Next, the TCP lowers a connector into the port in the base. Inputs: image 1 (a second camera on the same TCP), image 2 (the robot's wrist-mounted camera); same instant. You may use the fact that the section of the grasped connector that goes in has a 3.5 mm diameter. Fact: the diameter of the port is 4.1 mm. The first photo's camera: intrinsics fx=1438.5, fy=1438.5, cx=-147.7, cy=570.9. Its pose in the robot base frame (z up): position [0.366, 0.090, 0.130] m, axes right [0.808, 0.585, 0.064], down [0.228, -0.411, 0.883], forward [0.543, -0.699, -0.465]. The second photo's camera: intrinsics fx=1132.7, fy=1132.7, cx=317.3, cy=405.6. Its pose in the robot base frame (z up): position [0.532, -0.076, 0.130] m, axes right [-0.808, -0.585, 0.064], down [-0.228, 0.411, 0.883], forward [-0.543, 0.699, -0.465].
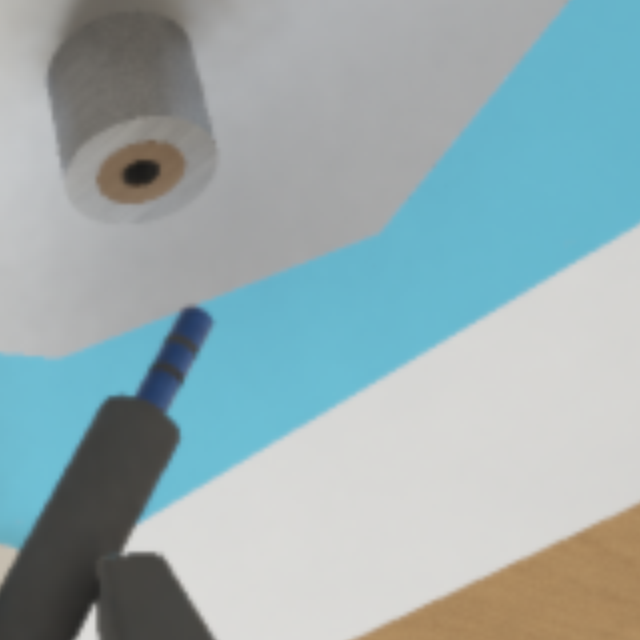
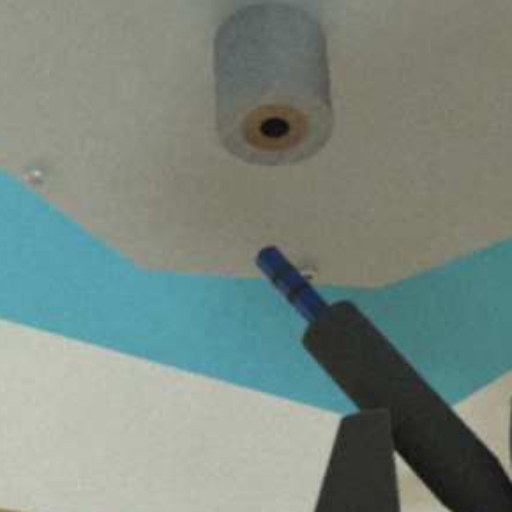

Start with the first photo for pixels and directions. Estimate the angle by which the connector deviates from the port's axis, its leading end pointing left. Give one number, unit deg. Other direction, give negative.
-32
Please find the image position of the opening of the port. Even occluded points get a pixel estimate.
[140, 173]
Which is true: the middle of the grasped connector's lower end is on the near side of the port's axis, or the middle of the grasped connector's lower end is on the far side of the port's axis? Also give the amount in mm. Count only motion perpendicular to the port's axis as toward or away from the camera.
near side, 0.5 mm
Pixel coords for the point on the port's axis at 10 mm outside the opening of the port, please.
[156, 247]
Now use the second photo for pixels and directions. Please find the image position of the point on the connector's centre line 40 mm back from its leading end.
[465, 476]
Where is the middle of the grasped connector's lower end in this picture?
[264, 253]
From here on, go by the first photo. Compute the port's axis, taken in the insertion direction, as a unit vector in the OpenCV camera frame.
[-0.06, -0.88, 0.47]
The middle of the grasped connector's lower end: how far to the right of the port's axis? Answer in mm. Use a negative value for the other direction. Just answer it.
2.6
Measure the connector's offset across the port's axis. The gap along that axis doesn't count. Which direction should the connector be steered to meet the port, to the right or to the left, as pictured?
It should be steered to the left.
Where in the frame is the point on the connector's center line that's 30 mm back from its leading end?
[66, 559]
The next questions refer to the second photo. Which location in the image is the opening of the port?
[274, 127]
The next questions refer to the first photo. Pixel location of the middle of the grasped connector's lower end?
[198, 314]
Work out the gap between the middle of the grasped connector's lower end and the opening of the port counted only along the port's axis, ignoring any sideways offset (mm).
19.7 mm
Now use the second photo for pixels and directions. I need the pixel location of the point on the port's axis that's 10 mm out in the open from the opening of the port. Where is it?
[278, 186]
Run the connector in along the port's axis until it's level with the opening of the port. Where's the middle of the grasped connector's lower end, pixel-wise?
[257, 135]
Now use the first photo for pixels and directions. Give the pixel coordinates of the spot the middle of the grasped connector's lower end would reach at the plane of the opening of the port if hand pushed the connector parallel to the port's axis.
[165, 163]
